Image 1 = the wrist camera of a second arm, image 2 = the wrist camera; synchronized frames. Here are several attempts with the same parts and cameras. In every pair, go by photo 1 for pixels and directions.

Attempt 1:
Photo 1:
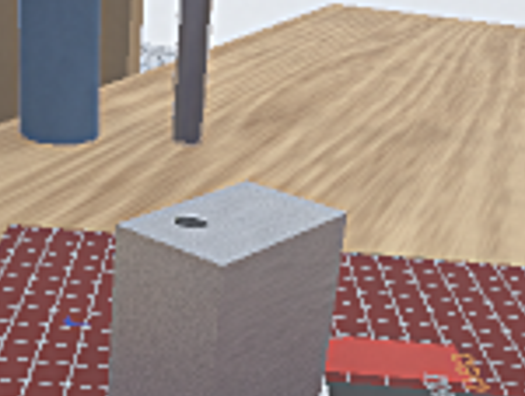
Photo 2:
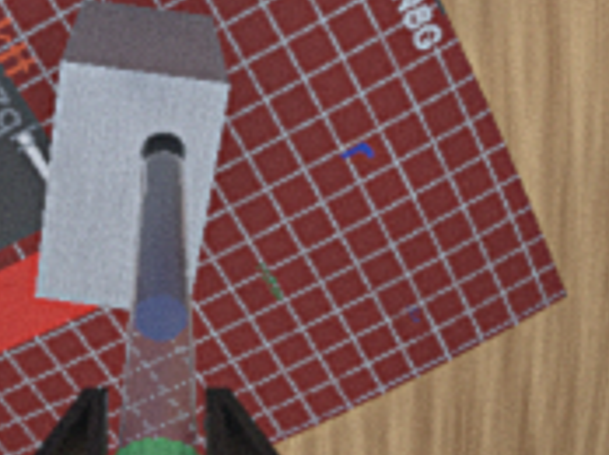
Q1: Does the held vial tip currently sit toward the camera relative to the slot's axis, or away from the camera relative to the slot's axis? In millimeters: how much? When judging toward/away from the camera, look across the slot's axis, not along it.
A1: Toward, 5.6 mm

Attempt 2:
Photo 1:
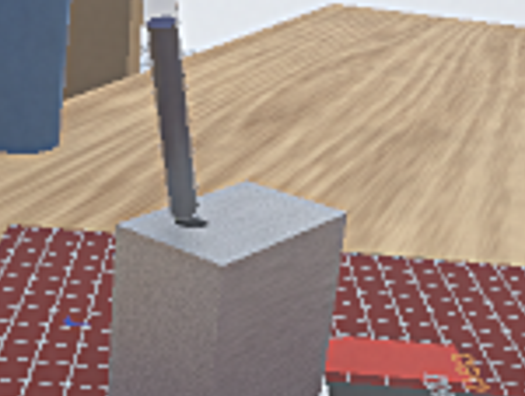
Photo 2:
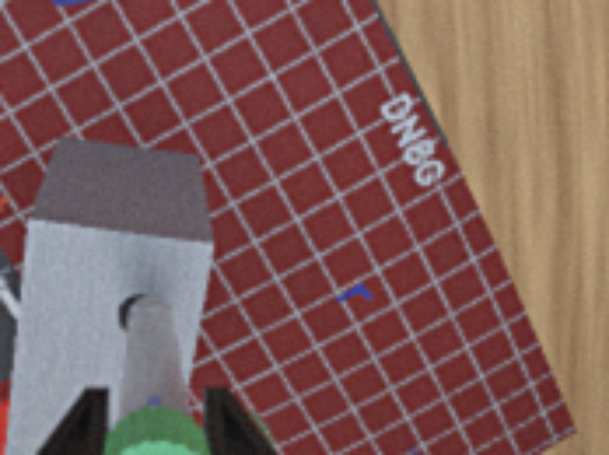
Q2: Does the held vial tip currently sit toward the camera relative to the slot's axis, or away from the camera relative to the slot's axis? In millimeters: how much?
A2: Toward, 0.3 mm

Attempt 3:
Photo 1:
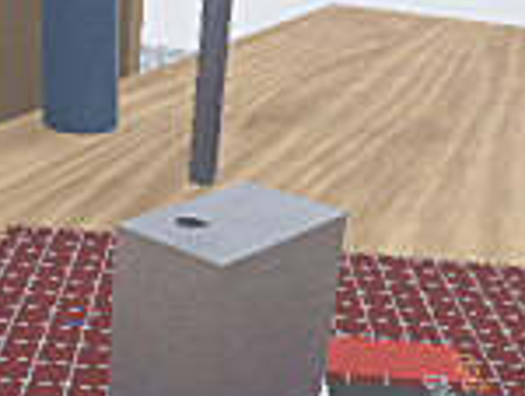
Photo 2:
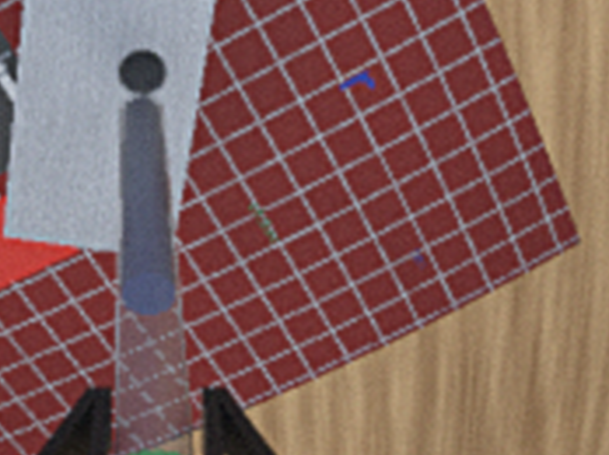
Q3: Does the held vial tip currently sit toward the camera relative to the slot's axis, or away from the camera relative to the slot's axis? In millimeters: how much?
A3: Away, 3.3 mm
